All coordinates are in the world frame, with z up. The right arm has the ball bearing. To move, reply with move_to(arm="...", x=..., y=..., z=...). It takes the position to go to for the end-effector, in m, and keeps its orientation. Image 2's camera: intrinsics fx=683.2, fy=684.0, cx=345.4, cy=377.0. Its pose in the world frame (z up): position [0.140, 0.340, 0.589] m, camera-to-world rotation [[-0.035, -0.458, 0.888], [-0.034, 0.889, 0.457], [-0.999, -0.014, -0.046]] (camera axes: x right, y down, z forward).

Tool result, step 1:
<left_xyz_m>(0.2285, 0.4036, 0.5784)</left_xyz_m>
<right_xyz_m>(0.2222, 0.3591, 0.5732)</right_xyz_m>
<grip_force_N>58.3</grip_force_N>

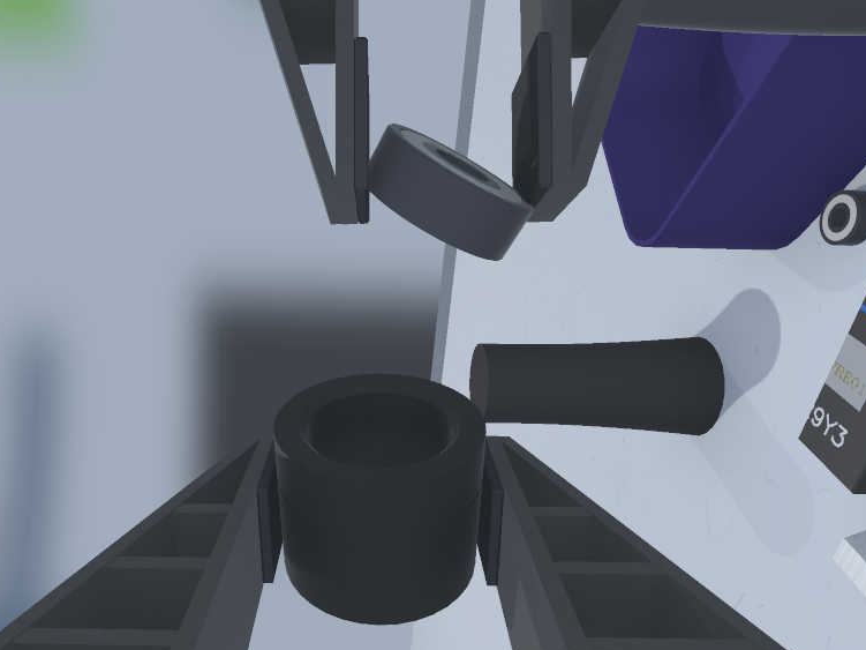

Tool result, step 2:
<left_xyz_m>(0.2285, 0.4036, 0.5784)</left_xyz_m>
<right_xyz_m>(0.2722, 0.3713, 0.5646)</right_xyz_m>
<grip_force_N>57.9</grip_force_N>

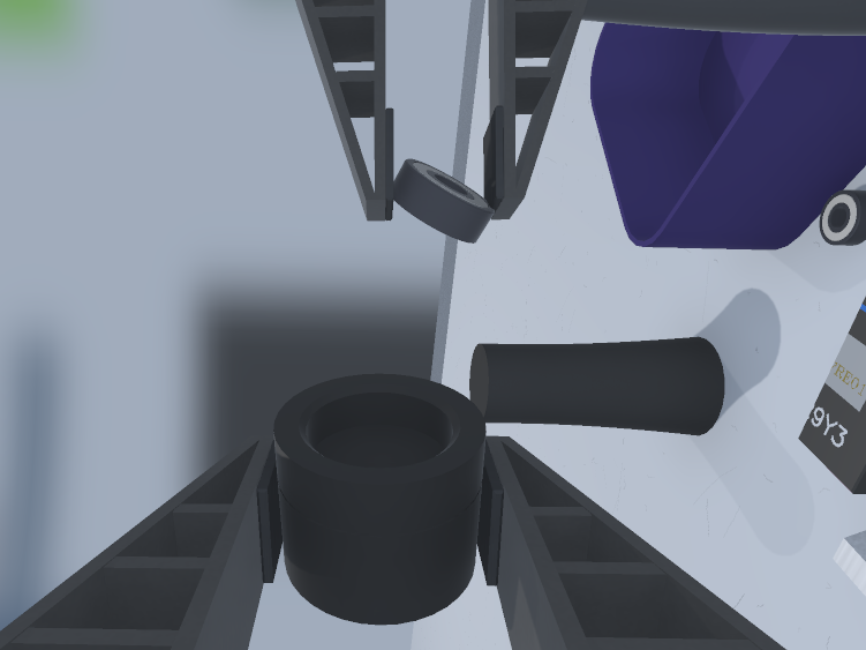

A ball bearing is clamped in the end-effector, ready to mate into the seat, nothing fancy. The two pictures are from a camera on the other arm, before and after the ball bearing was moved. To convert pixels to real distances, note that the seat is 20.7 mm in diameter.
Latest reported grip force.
57.9 N
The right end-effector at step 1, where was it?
(0.2222, 0.3591, 0.5732)
